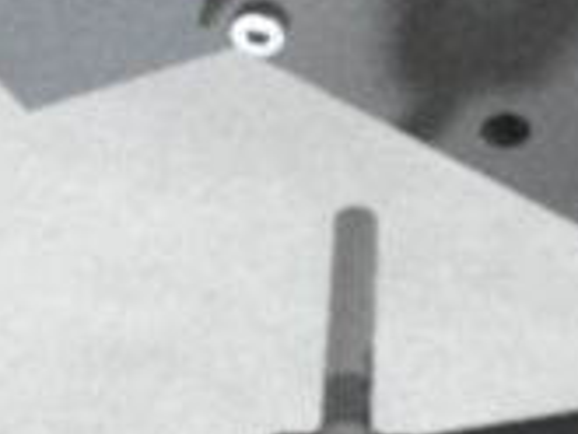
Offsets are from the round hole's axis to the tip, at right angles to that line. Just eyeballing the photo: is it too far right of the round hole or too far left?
It's too far left.
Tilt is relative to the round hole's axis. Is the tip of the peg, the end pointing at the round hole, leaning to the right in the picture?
No
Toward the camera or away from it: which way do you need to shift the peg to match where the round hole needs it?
Toward
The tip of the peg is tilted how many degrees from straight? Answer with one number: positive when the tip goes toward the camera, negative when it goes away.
-3°
